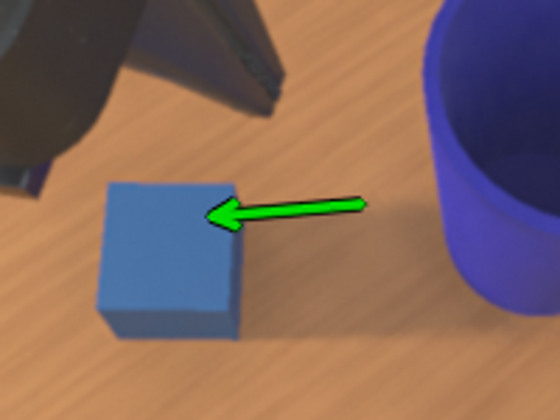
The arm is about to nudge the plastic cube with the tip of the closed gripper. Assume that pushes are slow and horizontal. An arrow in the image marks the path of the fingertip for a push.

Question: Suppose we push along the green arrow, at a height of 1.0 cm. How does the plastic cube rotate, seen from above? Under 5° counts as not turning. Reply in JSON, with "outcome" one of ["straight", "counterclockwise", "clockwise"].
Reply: {"outcome": "counterclockwise"}
